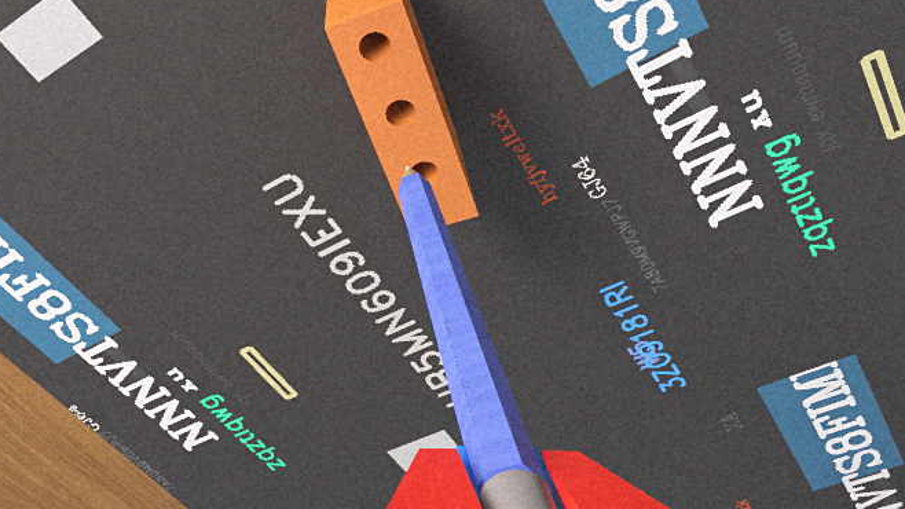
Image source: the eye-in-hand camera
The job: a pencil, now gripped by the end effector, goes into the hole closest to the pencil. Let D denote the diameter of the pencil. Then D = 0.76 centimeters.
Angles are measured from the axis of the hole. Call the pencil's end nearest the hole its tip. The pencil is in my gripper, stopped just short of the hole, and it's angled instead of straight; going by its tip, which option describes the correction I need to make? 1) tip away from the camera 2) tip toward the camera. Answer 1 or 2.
2
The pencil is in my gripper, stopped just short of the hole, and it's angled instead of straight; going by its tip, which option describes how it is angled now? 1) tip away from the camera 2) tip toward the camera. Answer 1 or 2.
1
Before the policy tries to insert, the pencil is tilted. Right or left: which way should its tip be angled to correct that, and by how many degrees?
Right, 4 degrees
